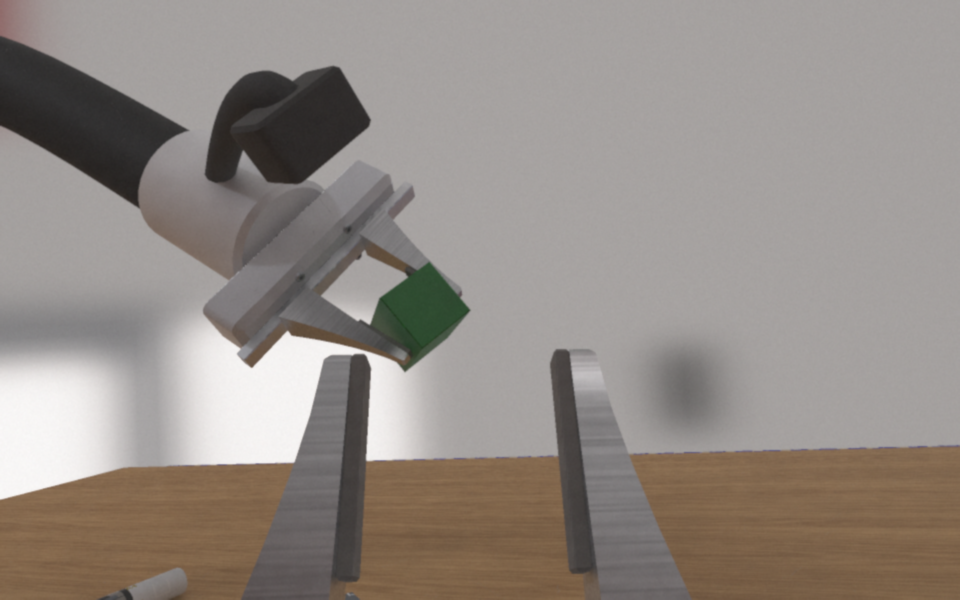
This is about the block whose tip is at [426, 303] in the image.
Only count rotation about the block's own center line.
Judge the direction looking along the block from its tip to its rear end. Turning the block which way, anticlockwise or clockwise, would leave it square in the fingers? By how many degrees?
Anticlockwise, 12°

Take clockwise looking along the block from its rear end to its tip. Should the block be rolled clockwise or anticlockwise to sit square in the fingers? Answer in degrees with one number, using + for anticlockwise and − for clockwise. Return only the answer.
-12

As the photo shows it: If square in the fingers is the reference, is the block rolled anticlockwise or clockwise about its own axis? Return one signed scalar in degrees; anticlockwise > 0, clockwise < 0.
-12
